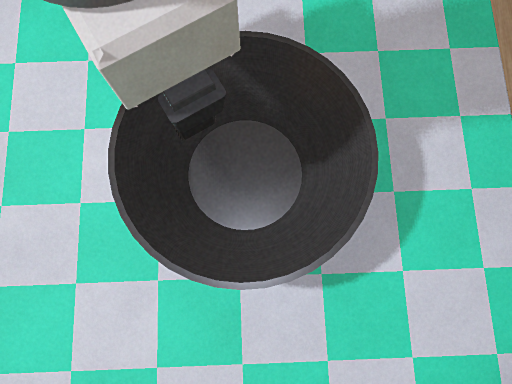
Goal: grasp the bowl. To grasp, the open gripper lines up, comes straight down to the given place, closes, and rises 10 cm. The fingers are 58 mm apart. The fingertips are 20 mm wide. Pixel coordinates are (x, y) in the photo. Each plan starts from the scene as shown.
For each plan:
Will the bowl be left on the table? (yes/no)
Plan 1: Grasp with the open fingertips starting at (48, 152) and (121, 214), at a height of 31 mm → yes
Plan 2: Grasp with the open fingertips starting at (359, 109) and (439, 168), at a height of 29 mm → yes
